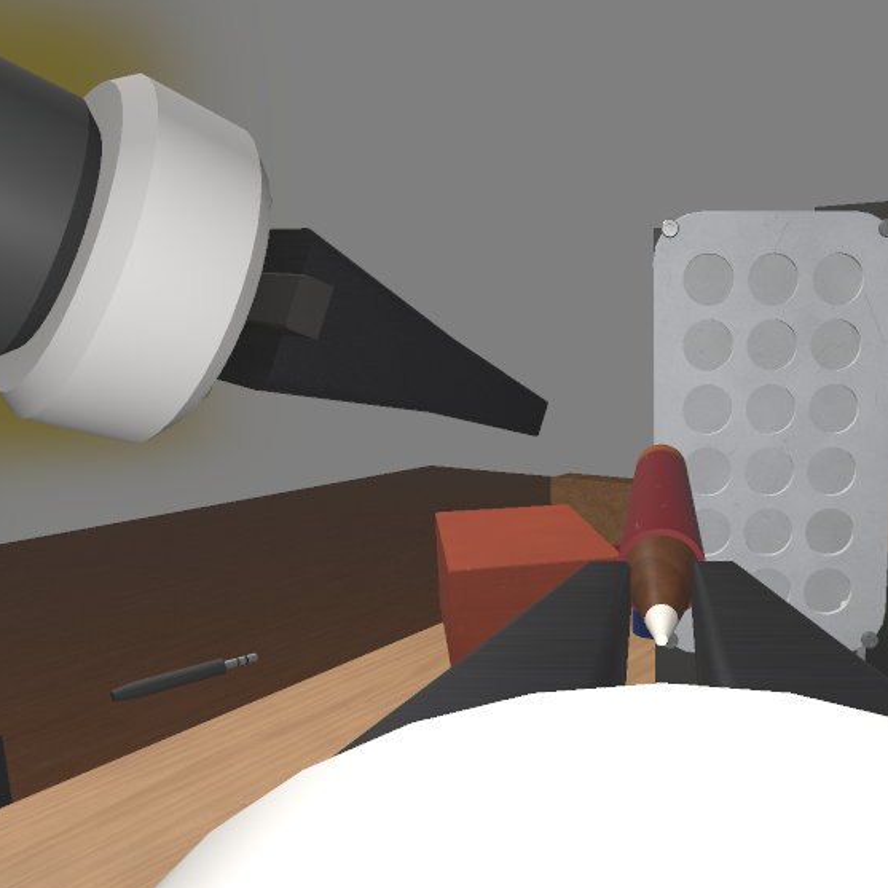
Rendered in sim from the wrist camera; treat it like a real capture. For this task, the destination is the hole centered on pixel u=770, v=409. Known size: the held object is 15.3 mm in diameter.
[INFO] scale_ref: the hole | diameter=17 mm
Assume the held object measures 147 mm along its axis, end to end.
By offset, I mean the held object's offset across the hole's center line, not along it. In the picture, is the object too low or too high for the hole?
It's too low in the picture.

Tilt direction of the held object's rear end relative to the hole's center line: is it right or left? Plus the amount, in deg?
0°
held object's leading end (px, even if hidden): (661, 468)
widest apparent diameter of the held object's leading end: 44 px
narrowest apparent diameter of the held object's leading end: 43 px
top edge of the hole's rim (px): (771, 384)
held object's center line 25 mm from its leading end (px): (661, 482)
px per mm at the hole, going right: 3.0
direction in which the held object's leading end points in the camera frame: [0.00, -0.17, 0.98]
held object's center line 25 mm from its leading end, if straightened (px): (661, 482)
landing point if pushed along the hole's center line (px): (661, 454)
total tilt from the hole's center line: 0°
